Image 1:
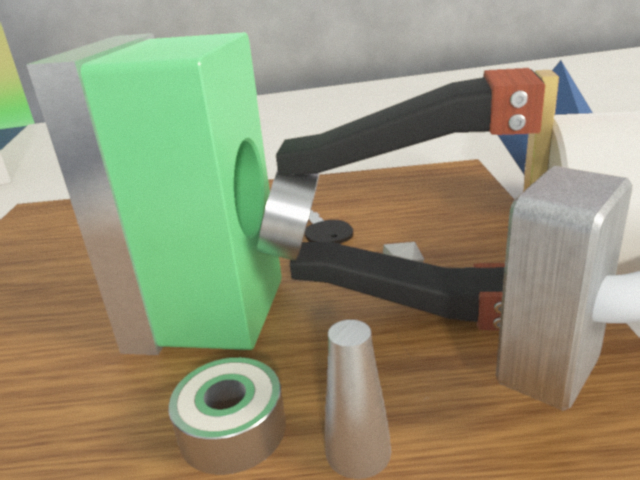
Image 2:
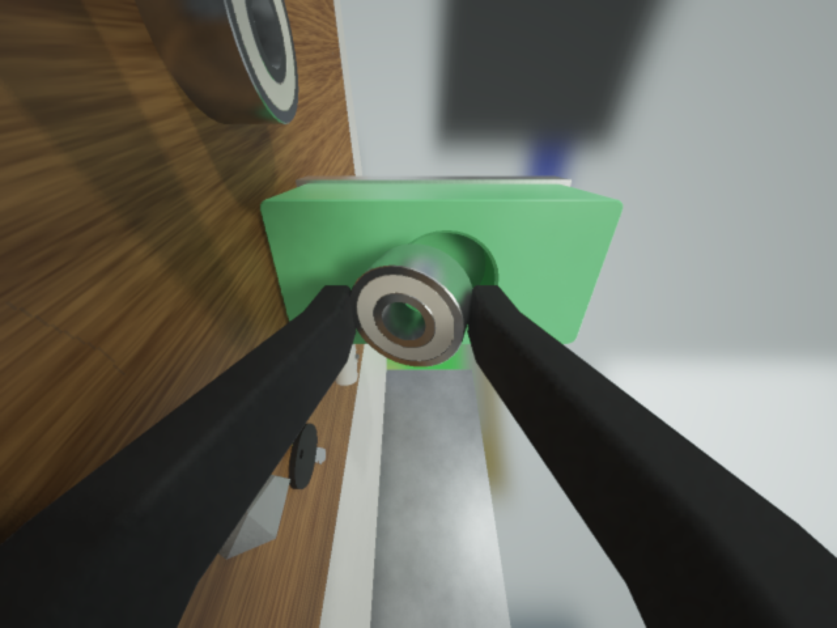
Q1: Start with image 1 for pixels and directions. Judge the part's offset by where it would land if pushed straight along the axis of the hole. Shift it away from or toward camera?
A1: Toward
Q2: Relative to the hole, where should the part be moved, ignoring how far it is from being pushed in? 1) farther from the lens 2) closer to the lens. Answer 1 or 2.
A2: 2
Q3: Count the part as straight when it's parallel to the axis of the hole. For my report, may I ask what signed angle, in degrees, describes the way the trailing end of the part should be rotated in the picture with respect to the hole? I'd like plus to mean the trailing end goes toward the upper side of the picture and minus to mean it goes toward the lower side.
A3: +16°
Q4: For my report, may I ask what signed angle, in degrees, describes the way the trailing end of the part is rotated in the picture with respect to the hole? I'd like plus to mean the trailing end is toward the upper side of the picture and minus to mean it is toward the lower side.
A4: -16°
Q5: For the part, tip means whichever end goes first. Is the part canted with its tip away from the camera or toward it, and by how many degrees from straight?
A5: Tip toward the camera, 12°
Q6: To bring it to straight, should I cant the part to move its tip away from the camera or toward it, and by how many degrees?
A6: Tip away from the camera, 12°
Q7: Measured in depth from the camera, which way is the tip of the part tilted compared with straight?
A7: Toward the camera
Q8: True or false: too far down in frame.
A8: True
